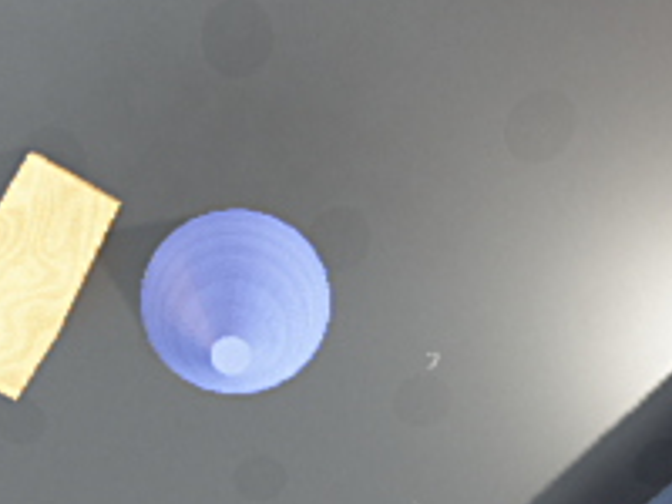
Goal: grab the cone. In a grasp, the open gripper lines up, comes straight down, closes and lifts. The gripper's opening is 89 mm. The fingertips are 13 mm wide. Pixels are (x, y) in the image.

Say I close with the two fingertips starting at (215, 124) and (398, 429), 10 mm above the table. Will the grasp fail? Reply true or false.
true
